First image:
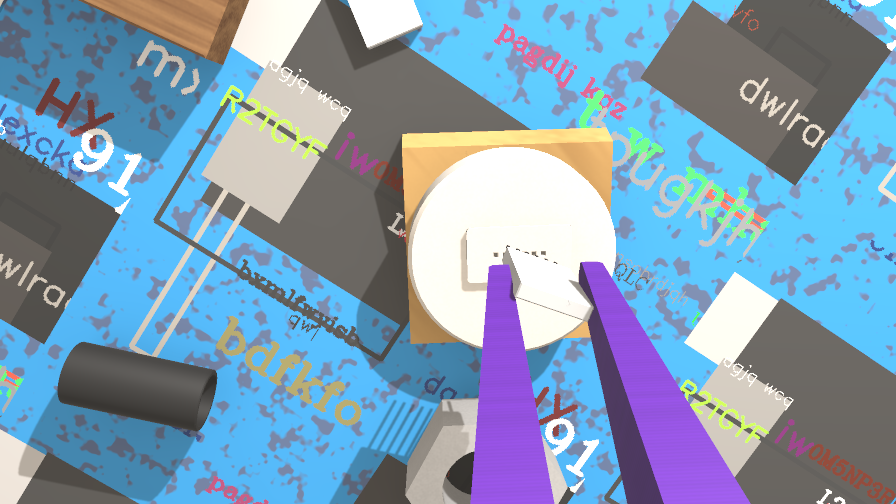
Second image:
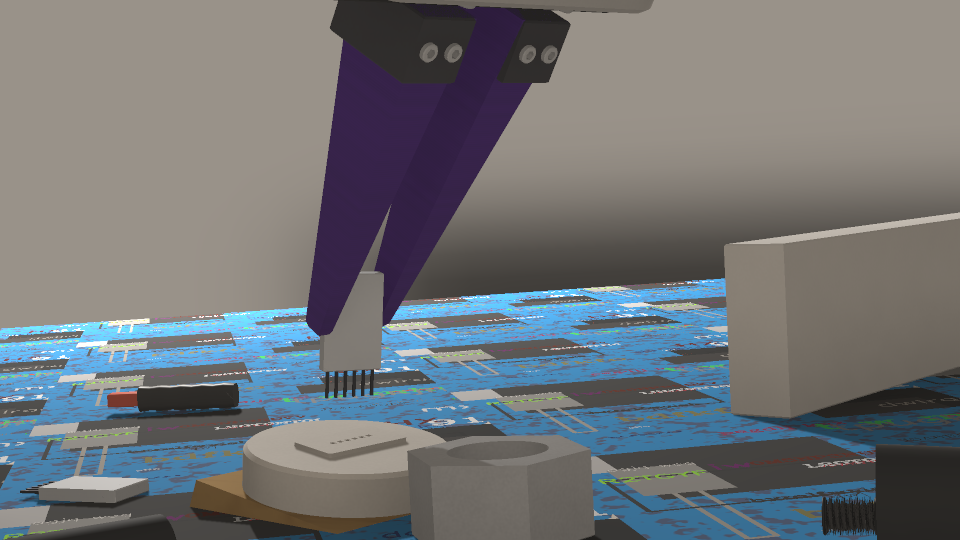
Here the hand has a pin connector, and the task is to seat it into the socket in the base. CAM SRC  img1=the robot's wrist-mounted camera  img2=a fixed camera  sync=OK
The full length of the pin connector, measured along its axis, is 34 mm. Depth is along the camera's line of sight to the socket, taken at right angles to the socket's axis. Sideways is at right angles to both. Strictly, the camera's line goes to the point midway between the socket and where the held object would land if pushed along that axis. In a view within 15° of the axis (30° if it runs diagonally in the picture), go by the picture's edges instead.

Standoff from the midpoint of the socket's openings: 10.9 mm
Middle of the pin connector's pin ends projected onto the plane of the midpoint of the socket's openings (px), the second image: (348, 436)
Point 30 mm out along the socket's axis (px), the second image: (354, 329)
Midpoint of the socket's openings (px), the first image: (519, 254)
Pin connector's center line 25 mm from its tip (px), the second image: (352, 305)
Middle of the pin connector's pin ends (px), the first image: (531, 255)
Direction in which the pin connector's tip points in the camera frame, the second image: [-0.04, 0.99, 0.16]
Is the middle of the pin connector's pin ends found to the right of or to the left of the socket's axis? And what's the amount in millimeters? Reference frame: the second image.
Left, 0.8 mm
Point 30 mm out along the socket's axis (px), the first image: (536, 292)
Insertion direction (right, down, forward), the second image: [-0.04, 0.99, 0.16]
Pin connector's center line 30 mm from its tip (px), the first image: (551, 296)
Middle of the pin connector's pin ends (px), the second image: (349, 396)
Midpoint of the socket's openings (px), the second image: (350, 439)
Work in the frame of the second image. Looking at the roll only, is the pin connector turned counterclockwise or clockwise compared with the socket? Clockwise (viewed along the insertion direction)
Clockwise
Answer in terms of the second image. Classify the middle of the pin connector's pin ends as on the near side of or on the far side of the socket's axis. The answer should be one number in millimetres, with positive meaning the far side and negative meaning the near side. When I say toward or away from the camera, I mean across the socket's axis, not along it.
3.3
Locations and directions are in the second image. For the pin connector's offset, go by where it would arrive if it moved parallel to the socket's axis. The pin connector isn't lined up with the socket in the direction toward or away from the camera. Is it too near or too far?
Too far
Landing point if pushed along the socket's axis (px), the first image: (525, 243)
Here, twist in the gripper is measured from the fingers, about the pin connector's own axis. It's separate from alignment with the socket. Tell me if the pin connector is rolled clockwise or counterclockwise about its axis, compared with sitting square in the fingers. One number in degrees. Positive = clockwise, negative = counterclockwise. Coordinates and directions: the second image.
22
